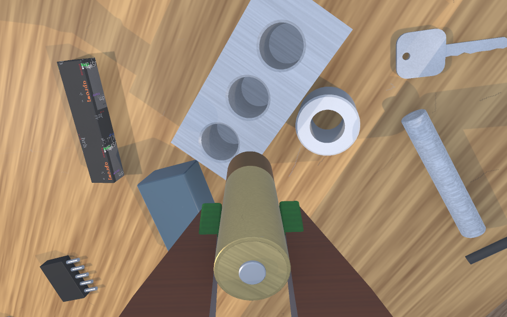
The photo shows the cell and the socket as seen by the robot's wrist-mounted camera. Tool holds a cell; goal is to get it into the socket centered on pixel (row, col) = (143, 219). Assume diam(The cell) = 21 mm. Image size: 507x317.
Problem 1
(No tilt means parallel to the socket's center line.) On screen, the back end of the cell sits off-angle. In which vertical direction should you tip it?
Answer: Down
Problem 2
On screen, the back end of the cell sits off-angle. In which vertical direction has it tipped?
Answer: Up
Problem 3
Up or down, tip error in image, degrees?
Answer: Down 2°
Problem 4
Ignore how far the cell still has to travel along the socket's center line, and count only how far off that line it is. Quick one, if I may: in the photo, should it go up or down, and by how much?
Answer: Up, 2 mm
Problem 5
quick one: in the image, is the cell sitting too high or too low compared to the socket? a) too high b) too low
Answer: b
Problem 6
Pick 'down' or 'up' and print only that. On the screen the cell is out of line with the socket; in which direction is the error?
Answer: down
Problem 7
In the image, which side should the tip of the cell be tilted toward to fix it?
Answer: Right
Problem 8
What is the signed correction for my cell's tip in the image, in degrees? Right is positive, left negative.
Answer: 13°
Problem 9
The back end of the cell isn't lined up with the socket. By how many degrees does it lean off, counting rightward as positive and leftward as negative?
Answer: +13°
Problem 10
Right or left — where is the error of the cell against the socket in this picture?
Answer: Right
